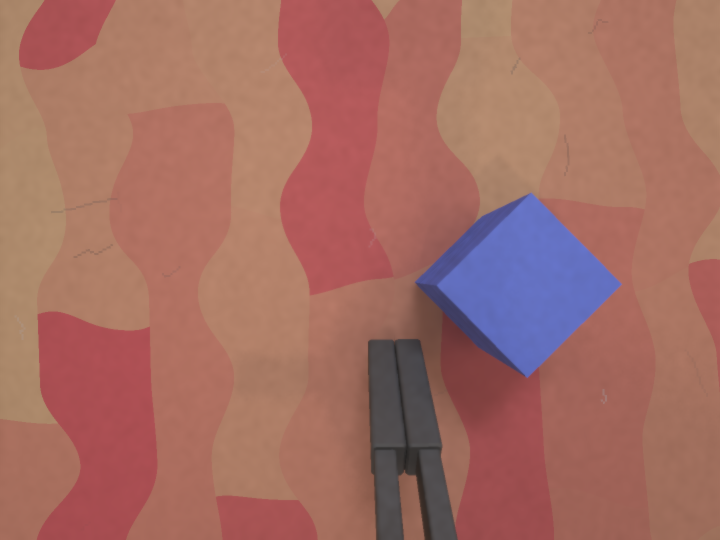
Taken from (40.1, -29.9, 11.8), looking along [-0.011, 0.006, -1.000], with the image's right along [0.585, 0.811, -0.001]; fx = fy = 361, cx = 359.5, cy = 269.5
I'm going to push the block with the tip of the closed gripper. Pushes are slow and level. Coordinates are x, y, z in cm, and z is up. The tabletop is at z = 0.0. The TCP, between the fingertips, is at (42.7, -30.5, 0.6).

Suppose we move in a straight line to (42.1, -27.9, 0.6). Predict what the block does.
It slides, and turns clockwise by about 15° (seen from above).
